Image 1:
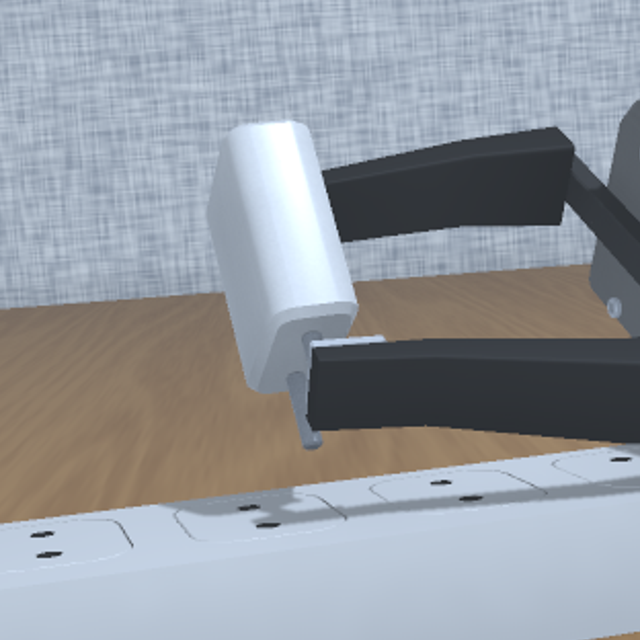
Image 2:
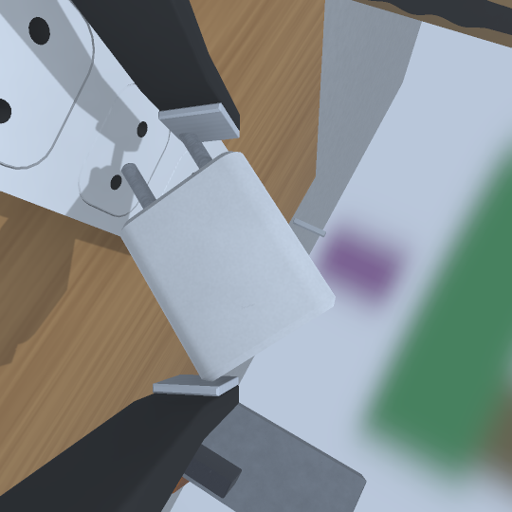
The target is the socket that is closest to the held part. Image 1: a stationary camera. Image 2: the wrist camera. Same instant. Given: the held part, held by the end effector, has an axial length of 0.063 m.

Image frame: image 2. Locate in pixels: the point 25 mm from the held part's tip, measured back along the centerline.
(199,221)

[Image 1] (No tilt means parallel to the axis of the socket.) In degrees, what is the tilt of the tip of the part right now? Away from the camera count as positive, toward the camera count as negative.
-30°

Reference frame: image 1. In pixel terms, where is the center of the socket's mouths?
(258,516)

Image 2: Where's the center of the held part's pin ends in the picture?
(154,147)

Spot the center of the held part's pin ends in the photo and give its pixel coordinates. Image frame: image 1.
(321,429)

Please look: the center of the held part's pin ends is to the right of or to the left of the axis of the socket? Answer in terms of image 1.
Right

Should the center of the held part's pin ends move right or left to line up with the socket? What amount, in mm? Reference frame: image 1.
Left, 14.4 mm

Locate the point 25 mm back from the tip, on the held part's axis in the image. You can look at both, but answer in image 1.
(293,320)

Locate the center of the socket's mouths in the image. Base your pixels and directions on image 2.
(129,155)

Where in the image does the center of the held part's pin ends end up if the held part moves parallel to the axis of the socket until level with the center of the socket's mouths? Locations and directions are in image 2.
(106,126)

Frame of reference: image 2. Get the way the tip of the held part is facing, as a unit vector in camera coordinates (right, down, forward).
[-0.52, -0.84, 0.14]

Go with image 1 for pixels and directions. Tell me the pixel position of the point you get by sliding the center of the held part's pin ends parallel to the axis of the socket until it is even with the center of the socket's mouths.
(328,510)

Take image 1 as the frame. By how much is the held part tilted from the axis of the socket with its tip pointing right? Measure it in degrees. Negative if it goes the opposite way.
+9

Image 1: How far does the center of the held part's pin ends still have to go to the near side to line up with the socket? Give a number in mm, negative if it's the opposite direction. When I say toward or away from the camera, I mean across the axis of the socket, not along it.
+0.1

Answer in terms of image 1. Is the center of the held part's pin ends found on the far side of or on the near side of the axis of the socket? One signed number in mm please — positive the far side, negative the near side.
+0.1

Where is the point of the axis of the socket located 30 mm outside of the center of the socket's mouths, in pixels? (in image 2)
(207,191)

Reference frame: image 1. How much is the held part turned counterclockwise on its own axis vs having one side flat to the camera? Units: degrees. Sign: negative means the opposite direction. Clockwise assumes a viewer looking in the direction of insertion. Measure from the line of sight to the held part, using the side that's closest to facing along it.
+16

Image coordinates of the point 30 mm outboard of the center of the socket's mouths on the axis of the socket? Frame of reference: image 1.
(245,371)
